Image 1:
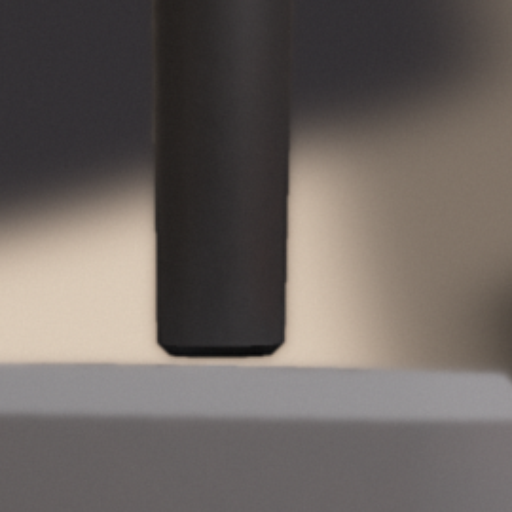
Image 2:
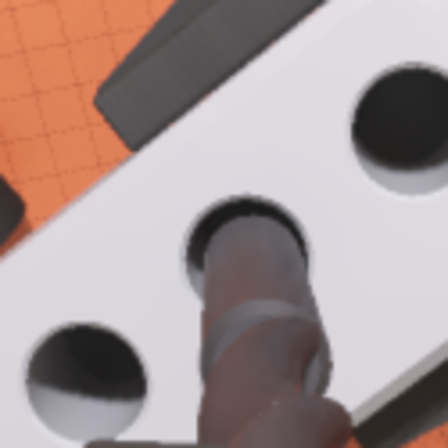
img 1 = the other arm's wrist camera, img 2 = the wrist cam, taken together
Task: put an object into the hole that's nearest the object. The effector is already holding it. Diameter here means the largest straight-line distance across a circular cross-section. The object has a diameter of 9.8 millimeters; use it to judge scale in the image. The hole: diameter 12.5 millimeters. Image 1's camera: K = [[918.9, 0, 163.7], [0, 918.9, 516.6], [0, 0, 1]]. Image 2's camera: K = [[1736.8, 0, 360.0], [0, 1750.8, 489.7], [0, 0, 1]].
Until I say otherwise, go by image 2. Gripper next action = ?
Tilt the object's back end 4° to the left, pivoting on its leading end. Then slide it straight in.
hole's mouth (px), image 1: x=225, y=366
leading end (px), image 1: x=220, y=356
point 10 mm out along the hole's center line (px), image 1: x=229, y=229
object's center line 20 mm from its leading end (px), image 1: x=222, y=67
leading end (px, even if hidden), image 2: x=253, y=263
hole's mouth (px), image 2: x=246, y=262
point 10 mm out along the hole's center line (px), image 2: x=241, y=280
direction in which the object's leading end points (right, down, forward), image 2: [-0.08, -0.28, 0.96]
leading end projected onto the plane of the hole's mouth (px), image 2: x=253, y=262
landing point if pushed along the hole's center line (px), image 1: x=220, y=366
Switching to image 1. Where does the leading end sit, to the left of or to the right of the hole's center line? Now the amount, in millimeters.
left, 0.4 mm
